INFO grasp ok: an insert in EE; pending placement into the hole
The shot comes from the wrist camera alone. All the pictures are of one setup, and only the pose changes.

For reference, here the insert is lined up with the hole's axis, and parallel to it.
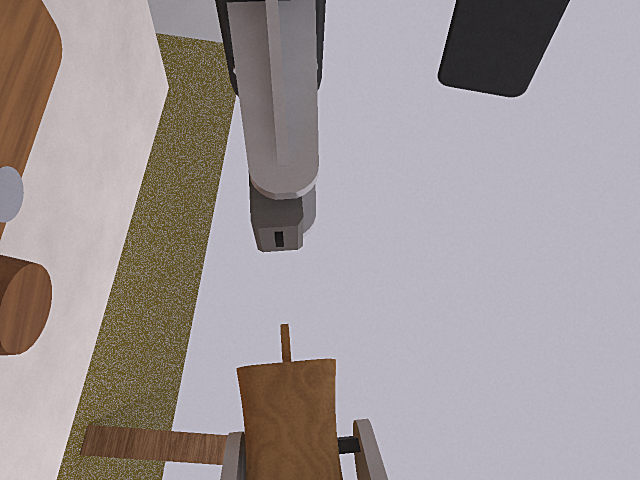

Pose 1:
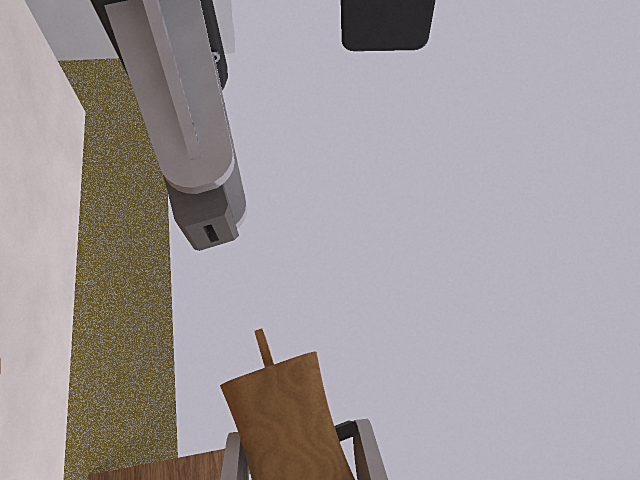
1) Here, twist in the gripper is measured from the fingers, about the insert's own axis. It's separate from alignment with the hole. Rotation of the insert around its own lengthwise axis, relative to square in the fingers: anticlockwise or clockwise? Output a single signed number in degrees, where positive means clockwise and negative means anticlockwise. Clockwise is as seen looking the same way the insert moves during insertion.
0
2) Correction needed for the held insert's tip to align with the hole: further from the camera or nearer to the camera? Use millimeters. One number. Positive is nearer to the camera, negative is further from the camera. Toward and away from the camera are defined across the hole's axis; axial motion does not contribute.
1.6
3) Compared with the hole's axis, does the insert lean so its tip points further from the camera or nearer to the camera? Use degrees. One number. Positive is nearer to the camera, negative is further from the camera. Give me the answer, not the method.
0
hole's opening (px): [211, 233]

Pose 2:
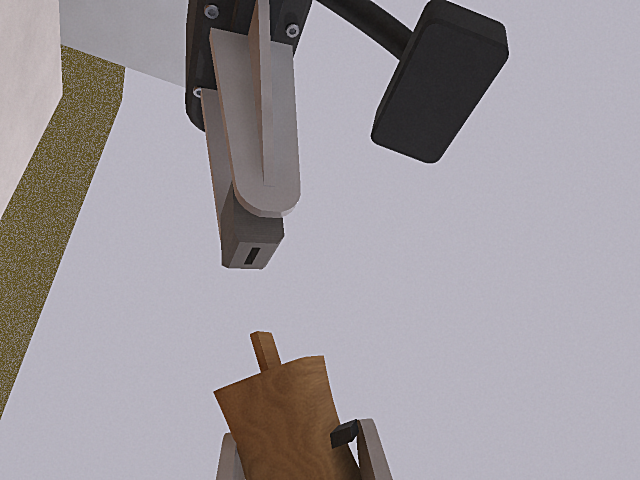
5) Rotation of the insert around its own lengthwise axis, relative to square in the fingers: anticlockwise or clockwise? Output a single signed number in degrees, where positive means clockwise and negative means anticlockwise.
-16
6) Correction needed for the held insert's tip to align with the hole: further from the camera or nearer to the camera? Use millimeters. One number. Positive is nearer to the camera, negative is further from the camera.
-4.4
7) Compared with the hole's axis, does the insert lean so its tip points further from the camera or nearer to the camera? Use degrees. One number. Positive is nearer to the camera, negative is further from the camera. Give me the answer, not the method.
6
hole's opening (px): [251, 256]

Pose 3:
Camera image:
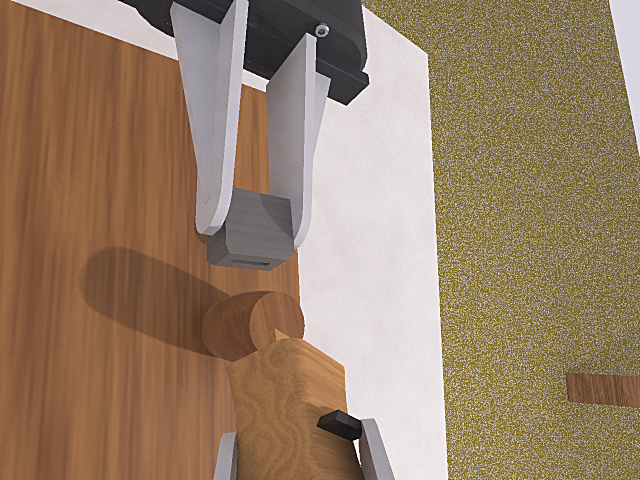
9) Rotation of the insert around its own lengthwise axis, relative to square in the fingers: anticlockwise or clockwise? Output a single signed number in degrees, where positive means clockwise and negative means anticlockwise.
-32
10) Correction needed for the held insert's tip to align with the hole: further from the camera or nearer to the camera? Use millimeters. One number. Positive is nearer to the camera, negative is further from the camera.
4.4
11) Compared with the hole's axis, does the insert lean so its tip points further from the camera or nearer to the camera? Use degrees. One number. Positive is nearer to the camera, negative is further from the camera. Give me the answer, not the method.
-22
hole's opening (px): [250, 262]

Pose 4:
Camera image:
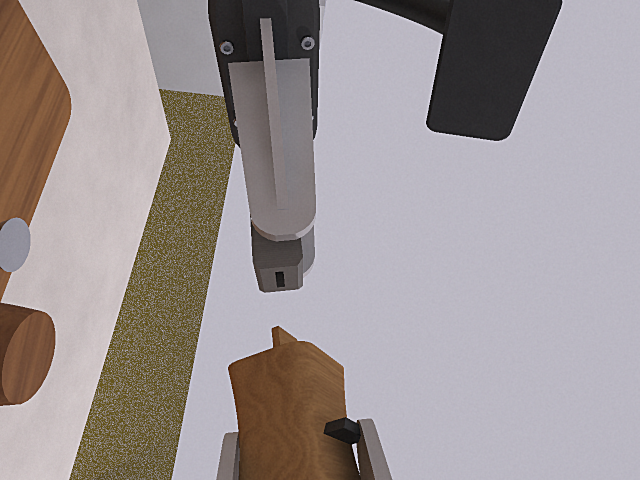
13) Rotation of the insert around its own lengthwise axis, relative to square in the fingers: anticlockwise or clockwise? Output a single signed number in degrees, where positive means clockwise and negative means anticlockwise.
-26
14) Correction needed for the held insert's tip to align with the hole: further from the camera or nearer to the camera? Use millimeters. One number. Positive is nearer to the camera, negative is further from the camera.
-0.1
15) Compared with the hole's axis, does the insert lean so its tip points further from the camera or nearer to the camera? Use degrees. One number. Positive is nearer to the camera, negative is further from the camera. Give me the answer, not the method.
-10
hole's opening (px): [280, 279]

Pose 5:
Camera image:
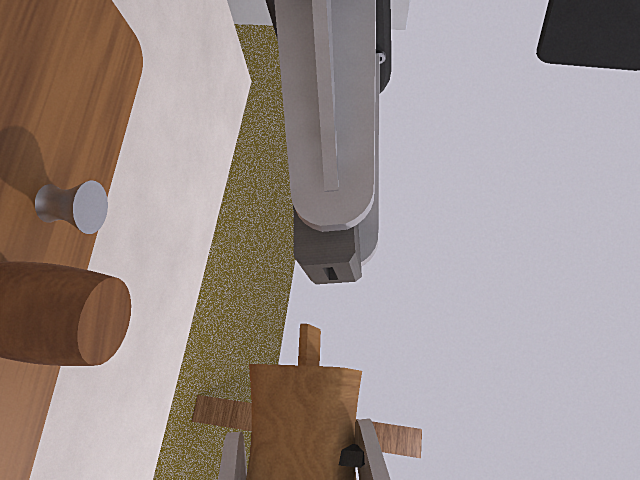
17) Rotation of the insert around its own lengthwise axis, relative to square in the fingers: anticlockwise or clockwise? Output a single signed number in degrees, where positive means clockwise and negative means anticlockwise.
-19
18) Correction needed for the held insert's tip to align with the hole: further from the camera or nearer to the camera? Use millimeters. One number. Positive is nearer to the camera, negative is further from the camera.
9.7
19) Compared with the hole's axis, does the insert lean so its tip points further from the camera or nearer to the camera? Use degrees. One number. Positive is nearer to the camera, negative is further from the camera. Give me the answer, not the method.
2
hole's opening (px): [330, 274]

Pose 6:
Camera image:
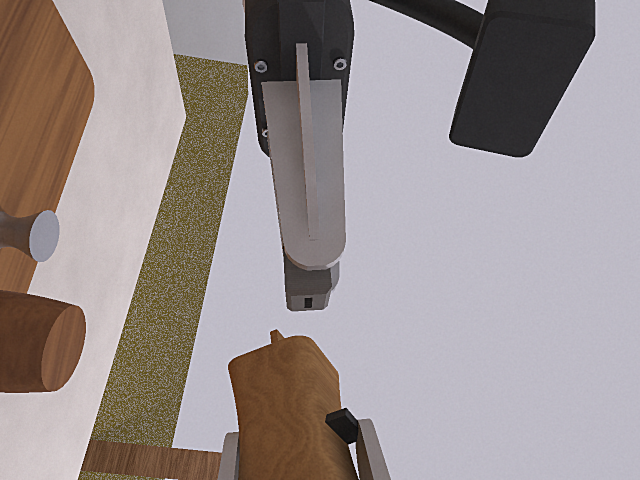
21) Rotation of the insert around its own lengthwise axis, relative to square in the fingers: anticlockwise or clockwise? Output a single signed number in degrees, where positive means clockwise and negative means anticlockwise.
-21
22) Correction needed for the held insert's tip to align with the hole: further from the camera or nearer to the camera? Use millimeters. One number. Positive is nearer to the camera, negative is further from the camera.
-8.3
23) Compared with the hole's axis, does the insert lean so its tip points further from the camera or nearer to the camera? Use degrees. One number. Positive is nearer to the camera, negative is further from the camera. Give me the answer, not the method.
-22
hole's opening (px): [308, 303]

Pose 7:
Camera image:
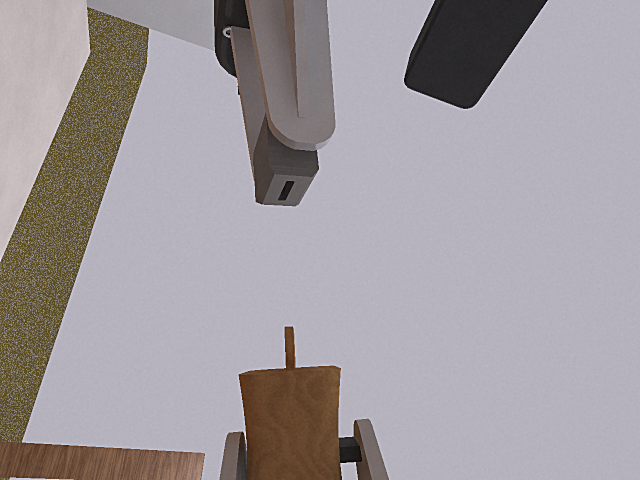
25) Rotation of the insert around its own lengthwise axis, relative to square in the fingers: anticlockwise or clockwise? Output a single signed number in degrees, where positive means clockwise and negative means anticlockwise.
-1
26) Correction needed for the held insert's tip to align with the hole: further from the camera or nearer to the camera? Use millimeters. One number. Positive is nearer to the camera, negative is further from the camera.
-0.4
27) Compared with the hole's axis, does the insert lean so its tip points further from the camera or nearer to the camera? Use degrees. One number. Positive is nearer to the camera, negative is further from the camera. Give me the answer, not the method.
7
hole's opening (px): [285, 191]
